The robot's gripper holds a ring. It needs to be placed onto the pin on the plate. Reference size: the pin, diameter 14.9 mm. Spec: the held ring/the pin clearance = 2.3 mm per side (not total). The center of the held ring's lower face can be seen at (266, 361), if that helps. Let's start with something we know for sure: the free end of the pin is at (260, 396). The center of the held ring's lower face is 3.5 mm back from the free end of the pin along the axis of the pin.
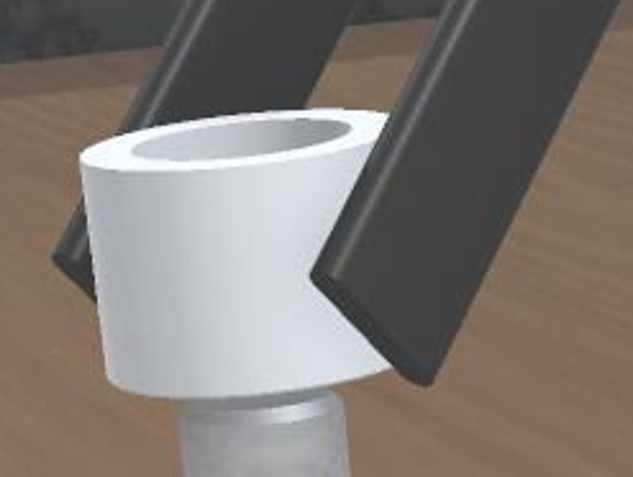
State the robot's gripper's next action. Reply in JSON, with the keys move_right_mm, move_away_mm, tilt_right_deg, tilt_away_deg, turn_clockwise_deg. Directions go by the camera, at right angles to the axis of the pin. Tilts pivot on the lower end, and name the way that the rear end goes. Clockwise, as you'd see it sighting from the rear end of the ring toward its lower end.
{"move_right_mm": -0.9, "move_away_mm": 2.3, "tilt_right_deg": 1, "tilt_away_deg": 2, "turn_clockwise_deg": 0}

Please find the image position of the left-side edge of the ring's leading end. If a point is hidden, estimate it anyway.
(107, 378)

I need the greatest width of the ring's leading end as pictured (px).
317 px

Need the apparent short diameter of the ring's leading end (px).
67 px

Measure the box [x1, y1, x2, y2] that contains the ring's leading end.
[108, 325, 423, 399]

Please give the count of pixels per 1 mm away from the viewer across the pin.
2.1

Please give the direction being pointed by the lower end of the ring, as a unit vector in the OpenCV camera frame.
[0.10, 0.94, 0.33]

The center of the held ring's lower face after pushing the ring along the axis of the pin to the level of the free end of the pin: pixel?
(270, 400)
